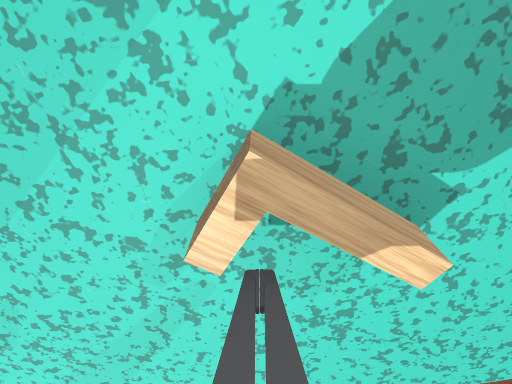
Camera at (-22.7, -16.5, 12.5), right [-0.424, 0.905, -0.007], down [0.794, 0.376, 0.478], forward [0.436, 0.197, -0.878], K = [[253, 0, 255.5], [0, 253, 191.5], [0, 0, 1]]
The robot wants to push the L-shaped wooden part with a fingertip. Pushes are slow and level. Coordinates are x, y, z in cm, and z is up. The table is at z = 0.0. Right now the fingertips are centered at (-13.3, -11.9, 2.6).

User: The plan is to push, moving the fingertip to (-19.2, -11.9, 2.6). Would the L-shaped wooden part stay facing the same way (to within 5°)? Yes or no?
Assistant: No

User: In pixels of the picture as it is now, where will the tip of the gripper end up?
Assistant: (318, 185)

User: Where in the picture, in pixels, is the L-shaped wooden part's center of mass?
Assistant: (306, 213)

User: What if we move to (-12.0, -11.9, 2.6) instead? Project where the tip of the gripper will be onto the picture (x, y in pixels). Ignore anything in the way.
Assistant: (250, 286)

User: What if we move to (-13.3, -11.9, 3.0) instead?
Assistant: (259, 278)
